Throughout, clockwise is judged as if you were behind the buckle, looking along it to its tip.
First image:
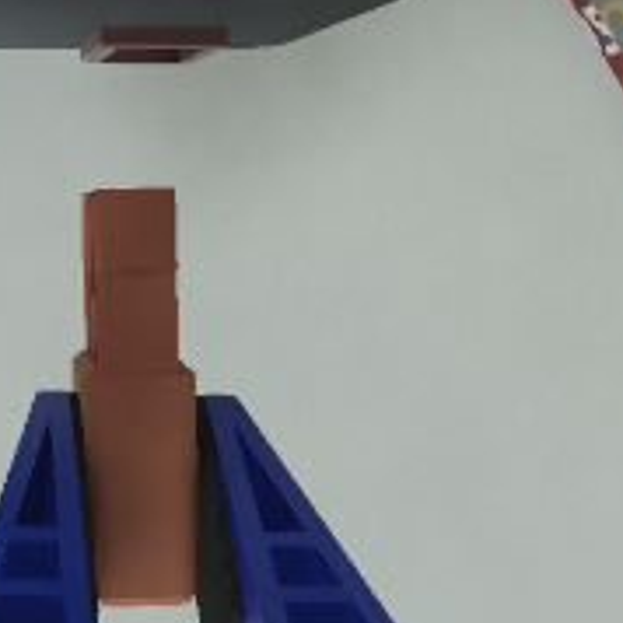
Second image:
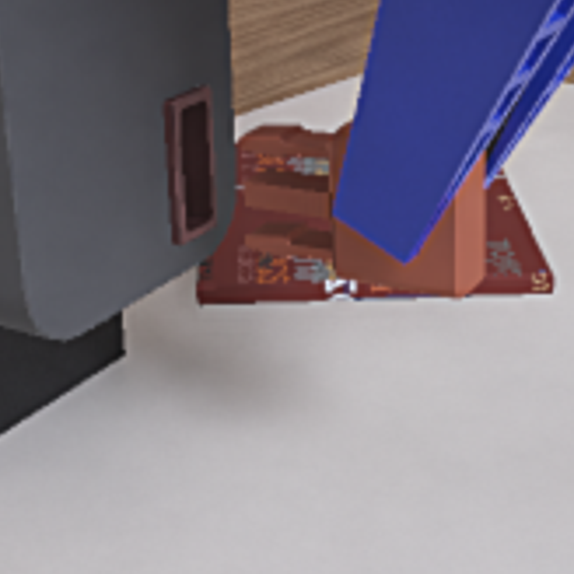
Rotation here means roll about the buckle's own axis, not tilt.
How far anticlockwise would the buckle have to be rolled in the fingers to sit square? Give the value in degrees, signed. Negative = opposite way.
0
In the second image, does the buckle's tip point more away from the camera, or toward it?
away
